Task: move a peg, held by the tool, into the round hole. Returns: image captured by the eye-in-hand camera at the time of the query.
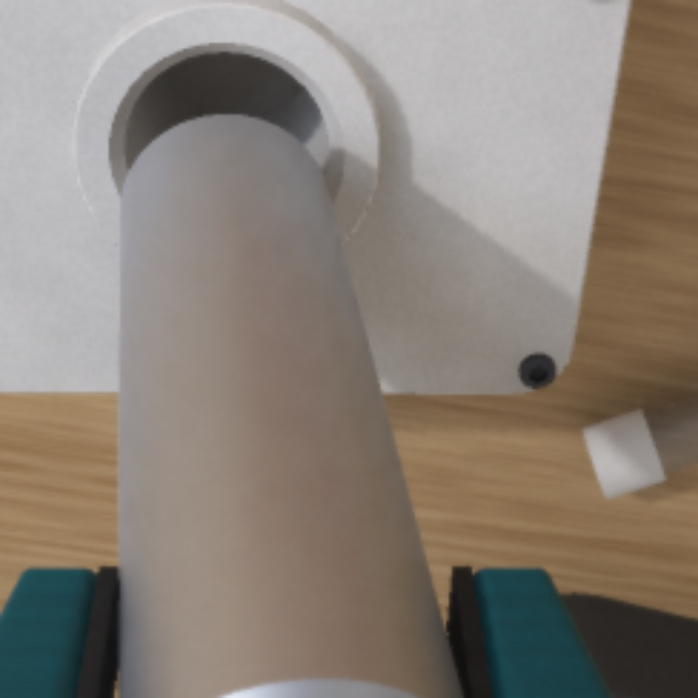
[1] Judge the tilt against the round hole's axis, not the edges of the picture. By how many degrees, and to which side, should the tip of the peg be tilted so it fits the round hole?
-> 6° to the right
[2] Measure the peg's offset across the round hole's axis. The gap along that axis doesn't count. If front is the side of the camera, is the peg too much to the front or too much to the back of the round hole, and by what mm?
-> Too much to the back, 3.0 mm.
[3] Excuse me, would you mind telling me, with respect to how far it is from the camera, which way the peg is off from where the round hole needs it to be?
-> Too far from the camera
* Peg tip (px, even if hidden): (224,208)
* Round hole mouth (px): (226,159)
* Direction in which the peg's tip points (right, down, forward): [-0.10, -0.64, 0.76]
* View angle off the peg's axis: 27°
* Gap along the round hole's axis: 8.9 mm
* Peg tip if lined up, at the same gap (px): (224,188)
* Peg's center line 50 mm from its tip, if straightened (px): (207,425)
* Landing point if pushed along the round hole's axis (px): (227,178)
